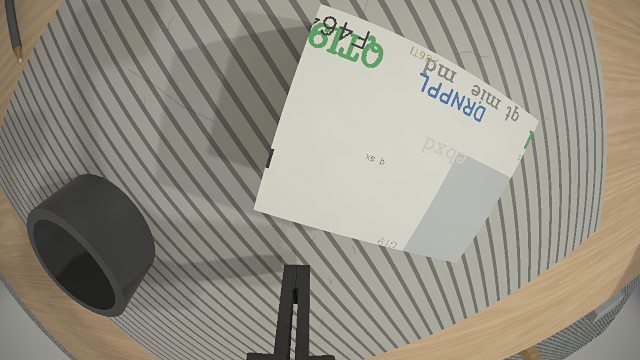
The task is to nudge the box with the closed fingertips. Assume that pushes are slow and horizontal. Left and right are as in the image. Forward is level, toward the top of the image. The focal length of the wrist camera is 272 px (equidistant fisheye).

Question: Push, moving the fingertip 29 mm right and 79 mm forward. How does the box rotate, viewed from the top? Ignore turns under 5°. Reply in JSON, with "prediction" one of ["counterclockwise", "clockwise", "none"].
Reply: {"prediction": "clockwise"}

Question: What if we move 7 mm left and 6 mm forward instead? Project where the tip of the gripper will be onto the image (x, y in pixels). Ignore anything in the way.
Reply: (284, 265)
